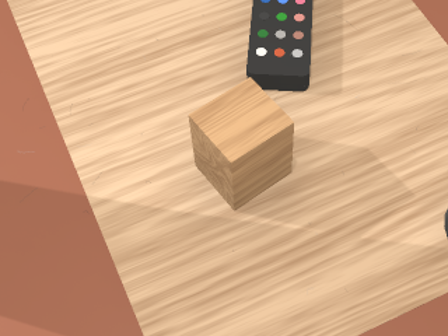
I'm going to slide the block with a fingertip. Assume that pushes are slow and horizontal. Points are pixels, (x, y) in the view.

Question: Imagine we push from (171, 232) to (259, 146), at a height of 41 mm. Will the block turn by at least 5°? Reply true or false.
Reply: true
